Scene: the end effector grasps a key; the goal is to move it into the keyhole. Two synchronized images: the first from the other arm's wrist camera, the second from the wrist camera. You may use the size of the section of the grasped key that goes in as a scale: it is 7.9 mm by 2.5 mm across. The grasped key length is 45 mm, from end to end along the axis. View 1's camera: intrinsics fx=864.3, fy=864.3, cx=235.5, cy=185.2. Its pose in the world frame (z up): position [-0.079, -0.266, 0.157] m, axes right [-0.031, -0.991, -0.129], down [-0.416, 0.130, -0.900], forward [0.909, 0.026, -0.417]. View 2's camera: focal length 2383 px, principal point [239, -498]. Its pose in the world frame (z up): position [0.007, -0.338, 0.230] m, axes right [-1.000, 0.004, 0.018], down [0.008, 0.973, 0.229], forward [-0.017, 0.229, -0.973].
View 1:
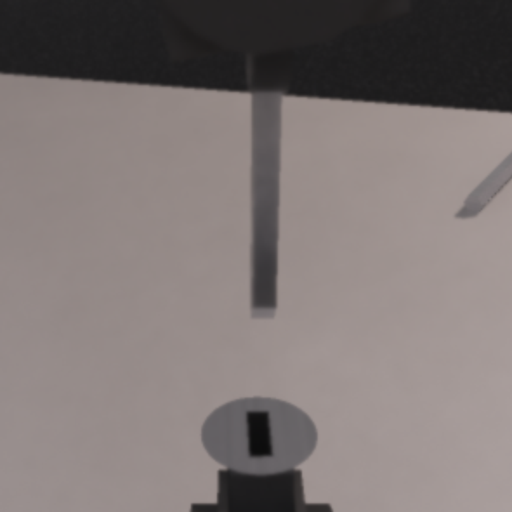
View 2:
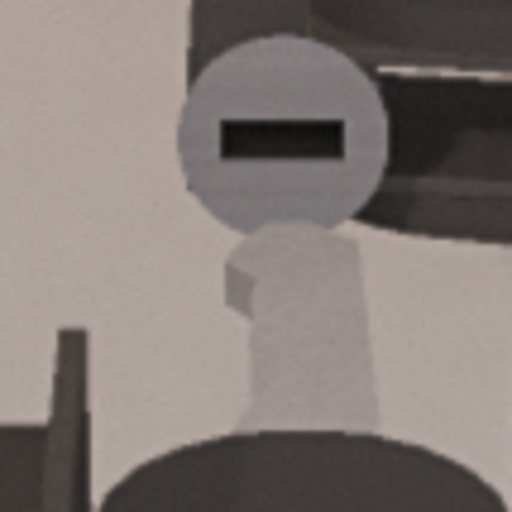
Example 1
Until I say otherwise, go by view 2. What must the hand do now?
It's lined up and straight, so push it straight in.
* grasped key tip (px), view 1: [261, 312]
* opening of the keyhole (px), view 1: [259, 433]
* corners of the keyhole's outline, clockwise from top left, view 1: [246, 411], [268, 411], [273, 457], [248, 457]
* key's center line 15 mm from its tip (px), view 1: [264, 189]
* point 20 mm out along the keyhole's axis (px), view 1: [261, 288]
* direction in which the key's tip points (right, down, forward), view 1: [0.00, 0.92, 0.40]
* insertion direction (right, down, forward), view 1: [0.00, 0.92, 0.40]
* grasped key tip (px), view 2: [288, 242]
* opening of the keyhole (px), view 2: [282, 139]
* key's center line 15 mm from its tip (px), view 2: [294, 358]
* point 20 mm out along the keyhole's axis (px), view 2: [289, 265]
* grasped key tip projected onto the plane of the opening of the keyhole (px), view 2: [282, 138]
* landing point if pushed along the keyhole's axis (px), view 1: [259, 433]
